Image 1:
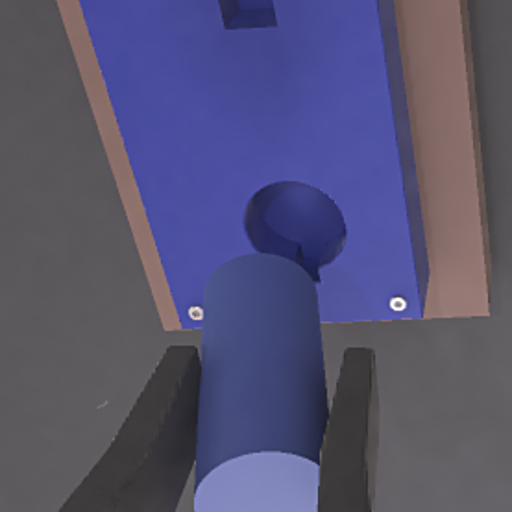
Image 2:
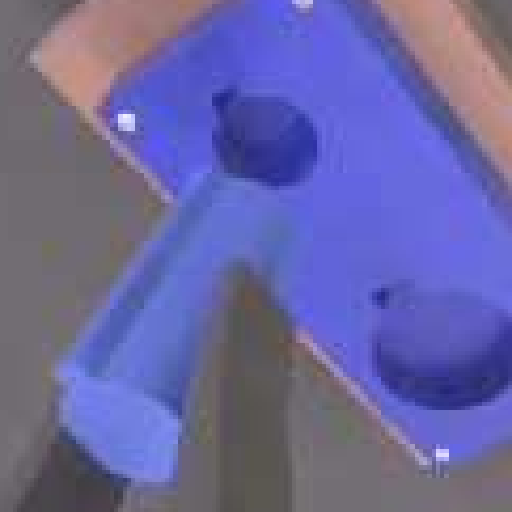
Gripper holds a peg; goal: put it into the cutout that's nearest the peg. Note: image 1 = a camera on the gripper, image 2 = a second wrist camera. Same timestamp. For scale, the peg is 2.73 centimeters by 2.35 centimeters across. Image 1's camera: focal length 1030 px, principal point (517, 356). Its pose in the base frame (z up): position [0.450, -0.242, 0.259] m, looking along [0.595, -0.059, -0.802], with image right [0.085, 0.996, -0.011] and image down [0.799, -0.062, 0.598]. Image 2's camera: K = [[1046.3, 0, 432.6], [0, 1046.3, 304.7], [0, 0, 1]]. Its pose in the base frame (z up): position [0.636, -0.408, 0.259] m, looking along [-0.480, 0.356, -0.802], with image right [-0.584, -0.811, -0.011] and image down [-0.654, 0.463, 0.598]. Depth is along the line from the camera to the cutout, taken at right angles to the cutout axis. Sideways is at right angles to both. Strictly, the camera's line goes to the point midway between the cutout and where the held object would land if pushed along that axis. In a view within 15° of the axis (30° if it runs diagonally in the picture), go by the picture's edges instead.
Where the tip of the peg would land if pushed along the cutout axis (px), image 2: (272, 148)

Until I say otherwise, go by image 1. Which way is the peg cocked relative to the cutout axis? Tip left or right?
Left

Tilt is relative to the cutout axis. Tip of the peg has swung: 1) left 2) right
1
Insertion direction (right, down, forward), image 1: [0.01, -0.60, 0.80]
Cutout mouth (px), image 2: (265, 145)
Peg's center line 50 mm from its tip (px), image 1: (265, 466)

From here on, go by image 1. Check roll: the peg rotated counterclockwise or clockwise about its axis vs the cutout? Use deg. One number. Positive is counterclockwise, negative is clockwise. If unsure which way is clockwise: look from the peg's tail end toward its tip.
-4

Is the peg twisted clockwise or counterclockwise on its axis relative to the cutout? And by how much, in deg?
Clockwise, 4°
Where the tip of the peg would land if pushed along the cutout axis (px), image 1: (290, 222)
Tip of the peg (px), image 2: (250, 226)
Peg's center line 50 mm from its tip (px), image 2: (148, 397)

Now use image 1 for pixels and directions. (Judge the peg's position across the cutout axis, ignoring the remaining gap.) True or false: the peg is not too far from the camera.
True
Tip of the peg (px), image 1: (261, 299)
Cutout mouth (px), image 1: (295, 227)
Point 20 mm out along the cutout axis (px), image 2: (252, 189)
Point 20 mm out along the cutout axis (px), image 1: (278, 272)
